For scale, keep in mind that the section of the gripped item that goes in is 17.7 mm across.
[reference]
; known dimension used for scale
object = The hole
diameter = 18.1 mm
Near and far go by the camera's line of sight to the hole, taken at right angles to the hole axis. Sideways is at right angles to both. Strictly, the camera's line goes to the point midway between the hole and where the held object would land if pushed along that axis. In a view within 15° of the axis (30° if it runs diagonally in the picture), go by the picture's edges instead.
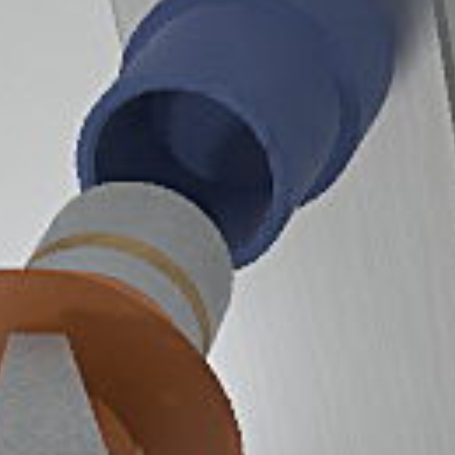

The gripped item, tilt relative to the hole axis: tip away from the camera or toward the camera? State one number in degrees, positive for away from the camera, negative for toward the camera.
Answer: 4
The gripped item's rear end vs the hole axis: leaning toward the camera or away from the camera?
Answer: toward
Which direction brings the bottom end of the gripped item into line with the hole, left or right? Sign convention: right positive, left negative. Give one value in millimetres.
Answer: -1.7
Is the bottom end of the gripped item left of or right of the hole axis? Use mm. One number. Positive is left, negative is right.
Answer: -1.7
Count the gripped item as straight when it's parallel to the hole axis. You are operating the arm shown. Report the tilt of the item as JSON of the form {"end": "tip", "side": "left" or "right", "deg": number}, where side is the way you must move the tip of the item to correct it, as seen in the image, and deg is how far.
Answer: {"end": "tip", "side": "right", "deg": 4}
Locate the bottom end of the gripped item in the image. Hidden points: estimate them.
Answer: (139, 266)
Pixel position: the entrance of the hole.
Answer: (180, 178)
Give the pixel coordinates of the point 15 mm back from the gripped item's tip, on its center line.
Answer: (97, 347)
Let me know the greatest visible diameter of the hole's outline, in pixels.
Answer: 188 px
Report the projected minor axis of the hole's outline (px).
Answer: 160 px
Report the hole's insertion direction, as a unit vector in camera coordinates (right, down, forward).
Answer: [0.37, -0.49, 0.79]
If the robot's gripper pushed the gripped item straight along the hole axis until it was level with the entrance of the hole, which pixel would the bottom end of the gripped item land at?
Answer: (195, 189)
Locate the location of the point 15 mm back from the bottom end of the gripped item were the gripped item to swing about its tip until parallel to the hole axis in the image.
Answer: (80, 347)
